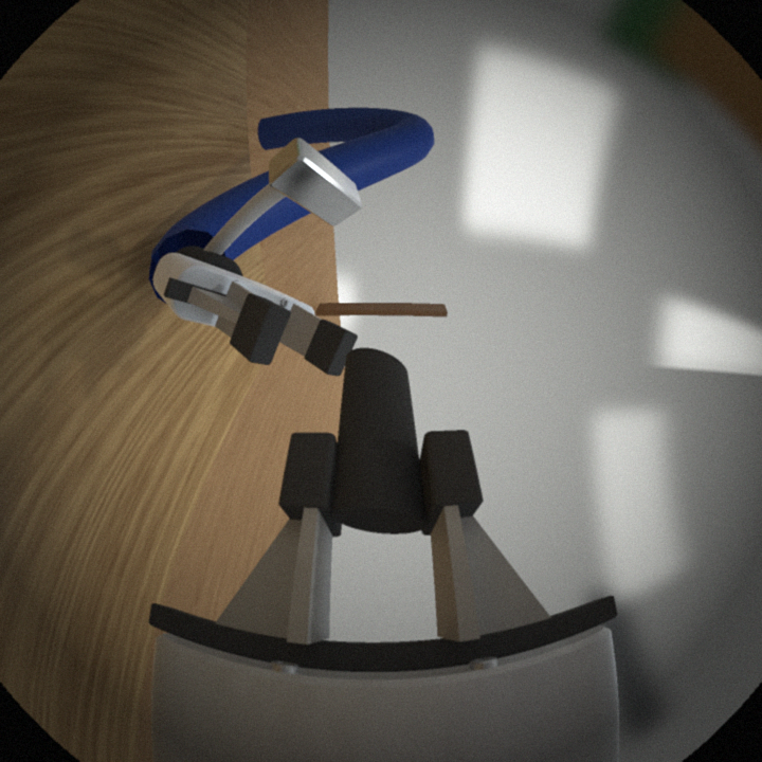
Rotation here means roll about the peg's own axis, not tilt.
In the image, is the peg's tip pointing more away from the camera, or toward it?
away
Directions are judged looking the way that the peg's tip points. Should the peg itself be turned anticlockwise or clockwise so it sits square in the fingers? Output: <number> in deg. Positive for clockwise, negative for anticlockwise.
-31.5
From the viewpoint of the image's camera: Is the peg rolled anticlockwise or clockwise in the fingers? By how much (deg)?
clockwise, 31.5 degrees
